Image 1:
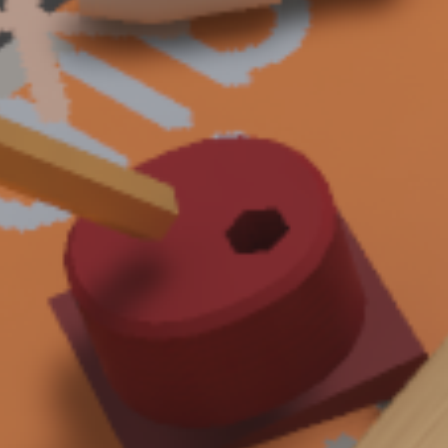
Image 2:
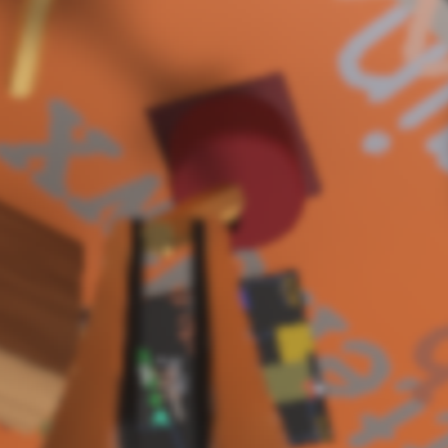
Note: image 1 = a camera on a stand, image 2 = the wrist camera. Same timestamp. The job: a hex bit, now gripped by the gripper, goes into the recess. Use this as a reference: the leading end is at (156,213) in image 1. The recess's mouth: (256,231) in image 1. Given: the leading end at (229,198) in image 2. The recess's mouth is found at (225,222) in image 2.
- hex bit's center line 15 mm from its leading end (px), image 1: (49,170)
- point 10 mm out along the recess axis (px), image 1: (229,153)
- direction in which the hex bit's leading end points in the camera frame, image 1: [0.53, 0.23, 0.82]
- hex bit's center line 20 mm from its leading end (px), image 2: (191,219)
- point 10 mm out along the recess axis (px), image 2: (227,259)
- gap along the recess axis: 0.43 cm
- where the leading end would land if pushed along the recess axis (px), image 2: (228,183)
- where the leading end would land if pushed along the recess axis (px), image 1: (168,246)
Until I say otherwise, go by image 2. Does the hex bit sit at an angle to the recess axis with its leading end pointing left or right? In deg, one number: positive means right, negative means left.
18
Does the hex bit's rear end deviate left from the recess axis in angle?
yes
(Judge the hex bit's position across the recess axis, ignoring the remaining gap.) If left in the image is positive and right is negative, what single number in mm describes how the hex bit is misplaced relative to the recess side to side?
-1.0 mm
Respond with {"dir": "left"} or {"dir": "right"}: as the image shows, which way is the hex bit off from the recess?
{"dir": "right"}
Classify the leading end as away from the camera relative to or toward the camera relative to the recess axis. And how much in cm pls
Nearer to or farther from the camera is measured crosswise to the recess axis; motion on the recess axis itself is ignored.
0.81 cm toward
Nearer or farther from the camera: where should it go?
farther
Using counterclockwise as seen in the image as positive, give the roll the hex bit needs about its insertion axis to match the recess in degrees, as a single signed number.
18
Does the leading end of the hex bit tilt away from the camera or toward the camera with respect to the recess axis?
away
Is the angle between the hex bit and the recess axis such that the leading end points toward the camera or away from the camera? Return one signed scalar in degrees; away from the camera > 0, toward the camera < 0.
28
